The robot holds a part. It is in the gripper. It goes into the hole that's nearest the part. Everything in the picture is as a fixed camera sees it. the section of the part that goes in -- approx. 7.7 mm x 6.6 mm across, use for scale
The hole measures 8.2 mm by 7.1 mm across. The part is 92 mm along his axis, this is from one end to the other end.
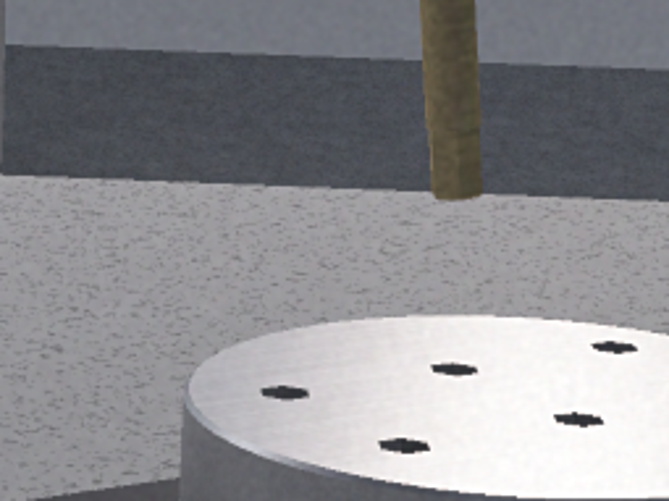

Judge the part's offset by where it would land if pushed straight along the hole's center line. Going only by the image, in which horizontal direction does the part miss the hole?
Rightward

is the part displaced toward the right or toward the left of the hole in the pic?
toward the right

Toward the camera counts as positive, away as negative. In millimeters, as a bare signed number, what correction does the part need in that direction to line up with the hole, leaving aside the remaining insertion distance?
-2.4

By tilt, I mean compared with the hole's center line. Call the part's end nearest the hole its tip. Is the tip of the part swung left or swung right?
It's swung right.
